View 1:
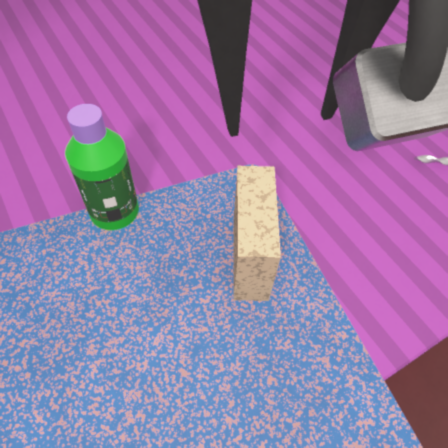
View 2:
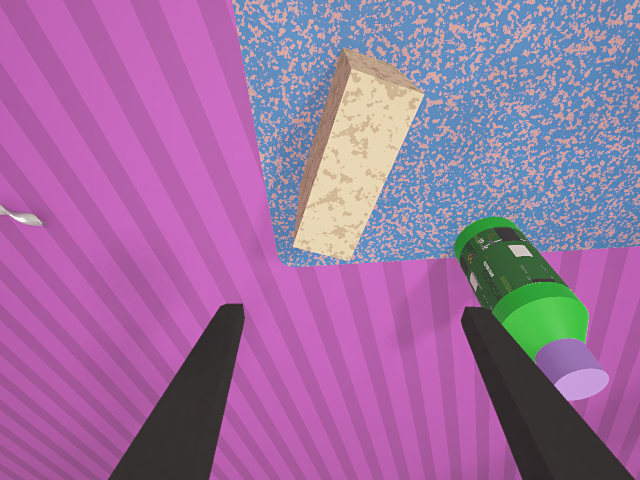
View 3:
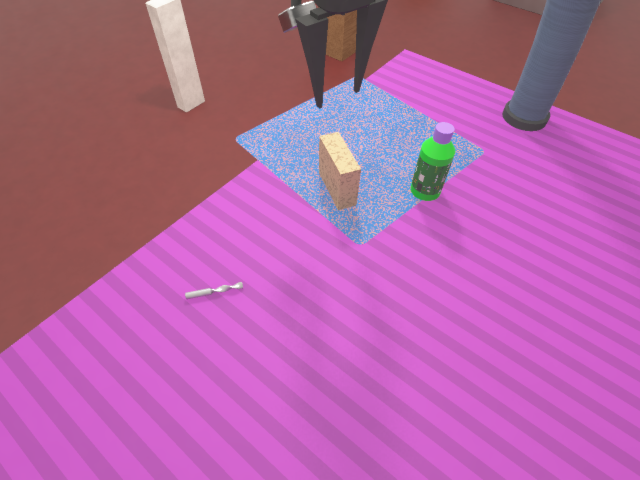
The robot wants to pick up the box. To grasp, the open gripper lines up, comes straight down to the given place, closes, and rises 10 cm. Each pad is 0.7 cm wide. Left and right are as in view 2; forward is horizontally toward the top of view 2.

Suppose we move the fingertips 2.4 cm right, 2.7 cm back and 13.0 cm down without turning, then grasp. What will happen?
A finger hits the box on the way in.

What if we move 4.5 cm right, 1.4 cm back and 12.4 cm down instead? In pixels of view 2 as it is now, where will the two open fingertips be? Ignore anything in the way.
[362, 175] and [466, 176]

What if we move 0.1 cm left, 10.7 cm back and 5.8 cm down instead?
[282, 373] and [388, 375]

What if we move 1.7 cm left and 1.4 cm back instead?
[192, 343] and [395, 346]
